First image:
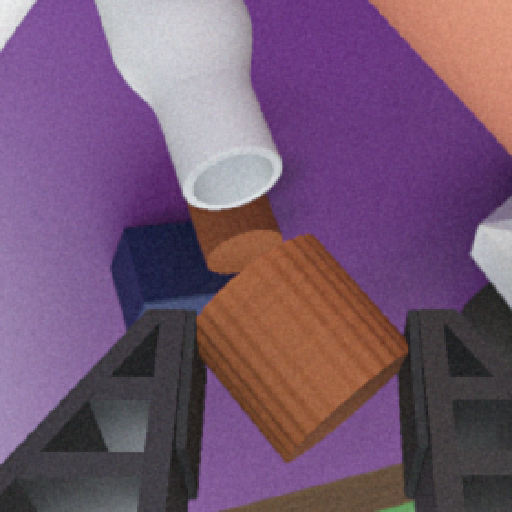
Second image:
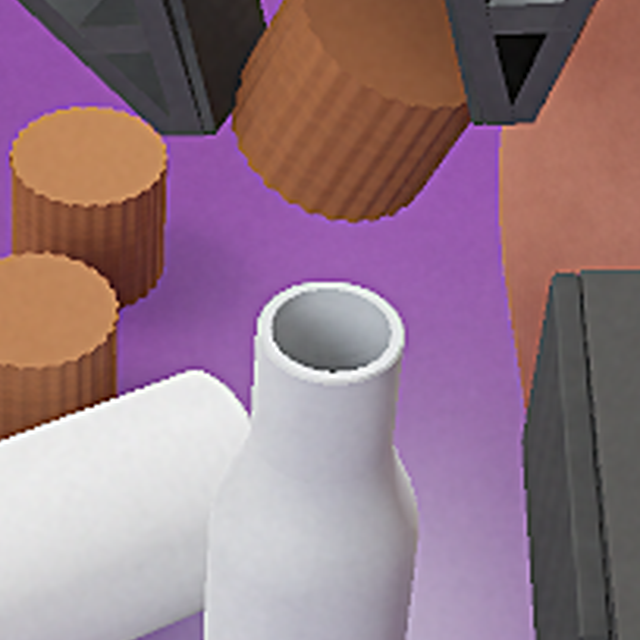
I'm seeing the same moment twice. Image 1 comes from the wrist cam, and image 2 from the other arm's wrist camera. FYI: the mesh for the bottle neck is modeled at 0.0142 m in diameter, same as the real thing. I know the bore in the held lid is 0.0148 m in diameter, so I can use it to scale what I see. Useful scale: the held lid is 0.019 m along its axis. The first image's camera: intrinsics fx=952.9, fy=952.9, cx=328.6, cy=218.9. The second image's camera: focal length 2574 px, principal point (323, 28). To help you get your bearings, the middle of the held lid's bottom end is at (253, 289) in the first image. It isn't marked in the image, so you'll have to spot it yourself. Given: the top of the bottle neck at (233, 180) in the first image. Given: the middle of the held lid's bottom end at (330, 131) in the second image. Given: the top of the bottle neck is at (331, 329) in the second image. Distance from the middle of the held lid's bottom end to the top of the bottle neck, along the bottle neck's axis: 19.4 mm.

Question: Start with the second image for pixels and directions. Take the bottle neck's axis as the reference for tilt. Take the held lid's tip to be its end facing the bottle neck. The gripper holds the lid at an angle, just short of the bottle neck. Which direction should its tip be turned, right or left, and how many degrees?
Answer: Right, 18.5 degrees

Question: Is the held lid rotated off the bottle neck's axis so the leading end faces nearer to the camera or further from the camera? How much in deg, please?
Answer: Further, 13.0°

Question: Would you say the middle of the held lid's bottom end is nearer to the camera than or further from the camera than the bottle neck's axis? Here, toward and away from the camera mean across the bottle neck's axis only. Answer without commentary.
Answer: Further

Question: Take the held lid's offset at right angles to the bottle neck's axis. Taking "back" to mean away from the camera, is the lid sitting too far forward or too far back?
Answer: too far back
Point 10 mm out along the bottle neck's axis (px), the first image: (255, 240)
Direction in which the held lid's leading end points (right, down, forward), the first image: [-0.65, -0.72, 0.25]
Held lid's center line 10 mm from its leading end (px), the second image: (370, 70)
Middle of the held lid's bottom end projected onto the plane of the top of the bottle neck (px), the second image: (318, 285)
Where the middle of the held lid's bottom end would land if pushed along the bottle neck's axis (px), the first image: (209, 164)
